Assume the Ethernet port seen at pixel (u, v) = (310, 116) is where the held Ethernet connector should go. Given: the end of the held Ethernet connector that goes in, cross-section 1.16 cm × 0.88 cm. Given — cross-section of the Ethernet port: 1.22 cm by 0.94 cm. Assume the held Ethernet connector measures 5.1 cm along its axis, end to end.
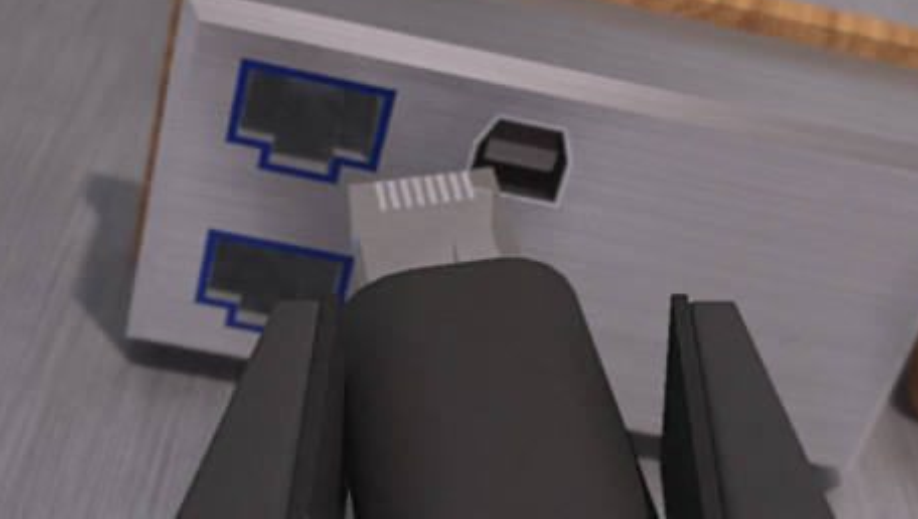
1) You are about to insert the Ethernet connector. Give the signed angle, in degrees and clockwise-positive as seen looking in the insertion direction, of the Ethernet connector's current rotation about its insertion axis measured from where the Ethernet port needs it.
-14°
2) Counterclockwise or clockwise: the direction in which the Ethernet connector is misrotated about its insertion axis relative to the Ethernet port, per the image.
counterclockwise
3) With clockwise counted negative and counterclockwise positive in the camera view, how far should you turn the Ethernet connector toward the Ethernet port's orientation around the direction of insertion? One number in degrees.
-14°
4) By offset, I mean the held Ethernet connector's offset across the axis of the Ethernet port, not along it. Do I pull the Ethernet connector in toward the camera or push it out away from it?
Push it out away from the camera, 3 mm.
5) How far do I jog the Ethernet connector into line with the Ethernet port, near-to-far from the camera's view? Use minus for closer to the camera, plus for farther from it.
+3 mm
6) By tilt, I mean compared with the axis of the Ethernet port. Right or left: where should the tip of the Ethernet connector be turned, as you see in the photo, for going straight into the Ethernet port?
right
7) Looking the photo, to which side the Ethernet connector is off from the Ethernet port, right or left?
Right
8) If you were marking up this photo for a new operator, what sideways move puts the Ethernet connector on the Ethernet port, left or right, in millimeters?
Left, 10 mm
